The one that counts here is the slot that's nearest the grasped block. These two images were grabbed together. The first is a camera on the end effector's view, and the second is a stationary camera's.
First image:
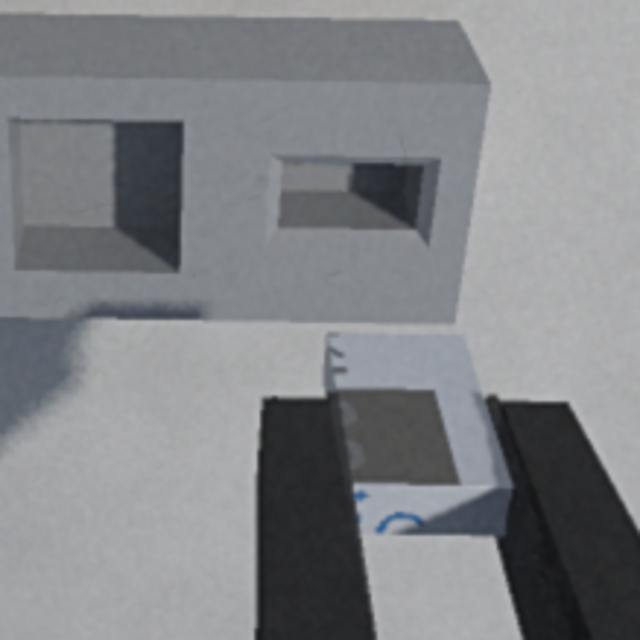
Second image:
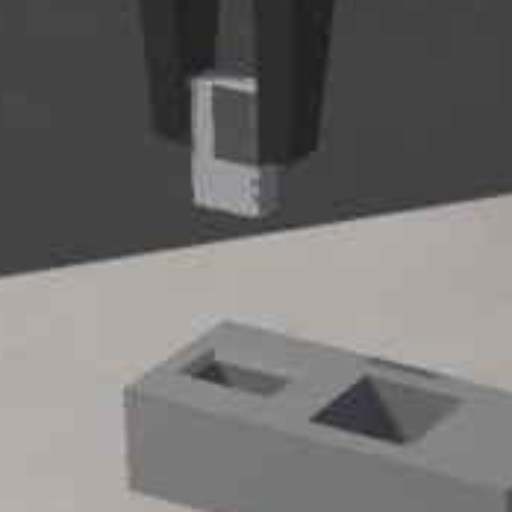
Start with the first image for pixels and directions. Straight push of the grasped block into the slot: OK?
Yes. It's lined up and straight, so push it straight in.
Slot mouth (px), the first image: [351, 202]
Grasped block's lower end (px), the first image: [392, 356]
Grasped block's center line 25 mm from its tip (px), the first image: [425, 496]
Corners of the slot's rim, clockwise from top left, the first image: [283, 167], [426, 169], [417, 236], [278, 234]
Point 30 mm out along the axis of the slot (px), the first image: [378, 317]
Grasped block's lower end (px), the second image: [235, 206]
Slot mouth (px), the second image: [240, 372]
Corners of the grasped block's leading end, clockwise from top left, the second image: [193, 203], [211, 193], [276, 208], [259, 218]
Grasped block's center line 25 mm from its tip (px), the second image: [232, 91]
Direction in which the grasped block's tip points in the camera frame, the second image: [-0.05, 0.91, 0.40]
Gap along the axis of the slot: 37.9 mm
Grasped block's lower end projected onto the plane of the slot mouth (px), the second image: [239, 370]
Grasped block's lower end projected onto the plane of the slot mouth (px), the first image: [355, 205]

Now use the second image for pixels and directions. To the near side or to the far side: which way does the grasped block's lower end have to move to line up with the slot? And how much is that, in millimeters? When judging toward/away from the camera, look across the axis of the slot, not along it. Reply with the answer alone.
Near side, 0.7 mm
